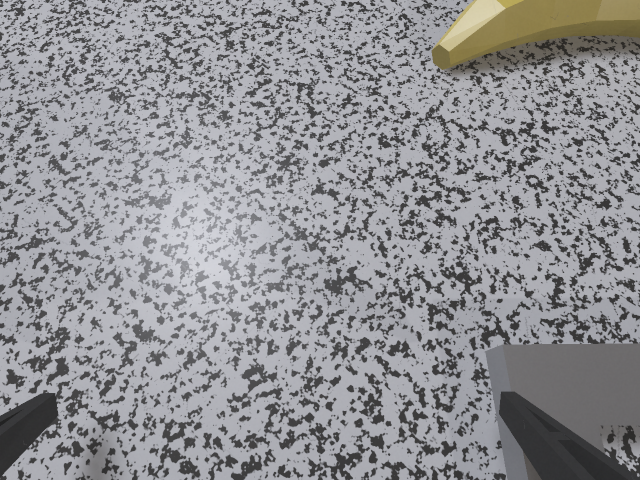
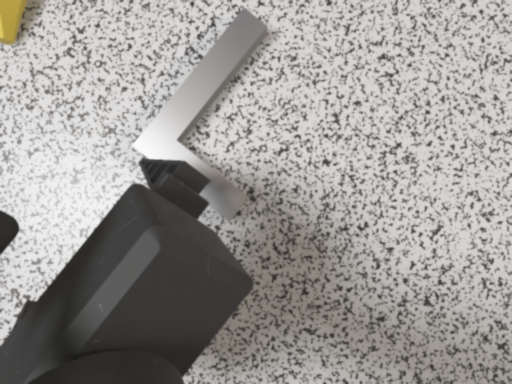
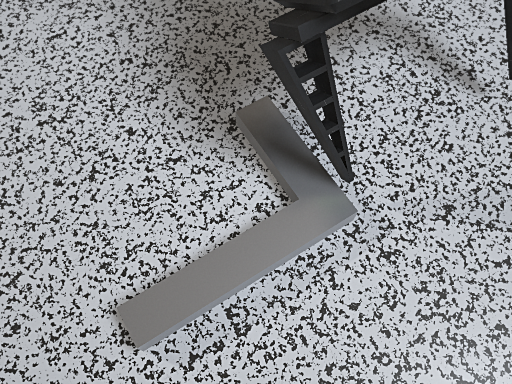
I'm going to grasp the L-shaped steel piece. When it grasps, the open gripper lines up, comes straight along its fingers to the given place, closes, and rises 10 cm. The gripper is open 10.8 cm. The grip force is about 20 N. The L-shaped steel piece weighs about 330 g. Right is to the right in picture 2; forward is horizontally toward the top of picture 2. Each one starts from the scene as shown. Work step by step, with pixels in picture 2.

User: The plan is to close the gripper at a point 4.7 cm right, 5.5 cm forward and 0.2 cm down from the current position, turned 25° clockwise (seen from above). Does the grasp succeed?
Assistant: Open fingertips: (88, 183) and (241, 107)
Their height above the table: 1.5 cm
Way in: clear.
Between the pads: nothing. They close 0.2 cm short of it.
Answer: No

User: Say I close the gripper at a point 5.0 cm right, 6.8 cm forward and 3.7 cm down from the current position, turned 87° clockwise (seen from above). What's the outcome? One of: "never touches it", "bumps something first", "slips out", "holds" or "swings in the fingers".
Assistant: Open fingertips: (124, 95) and (240, 179)
Their height above the table: -2.1 cm
Way in: a finger hits the L-shaped steel piece at (217, 210).
Answer: bumps something first

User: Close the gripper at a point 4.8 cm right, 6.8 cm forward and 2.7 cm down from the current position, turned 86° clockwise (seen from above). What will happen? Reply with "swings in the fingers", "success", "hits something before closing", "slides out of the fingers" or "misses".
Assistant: Open fingertips: (115, 92) and (238, 176)
Their height above the table: -1.0 cm
Way in: a finger hits the L-shaped steel piece at (223, 199).
Answer: hits something before closing
